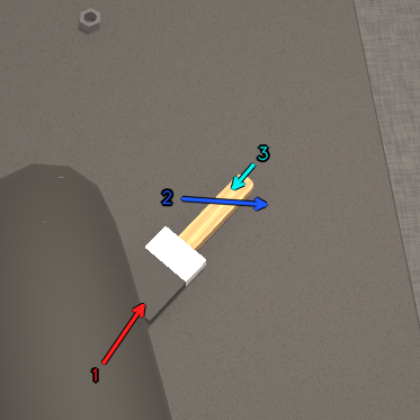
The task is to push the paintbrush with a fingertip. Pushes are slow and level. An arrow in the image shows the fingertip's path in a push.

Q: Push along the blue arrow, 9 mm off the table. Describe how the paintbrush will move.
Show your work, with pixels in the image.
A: The push goes from [183, 198] to [265, 204].
In the image, it goes mostly right.
The center of mass is at [180, 251].
The push's line passes above the center of mass.
Pushing right, above the center of mass, turns it clockwise.
Answer: It slides, and turns clockwise by about 20° (seen from above).
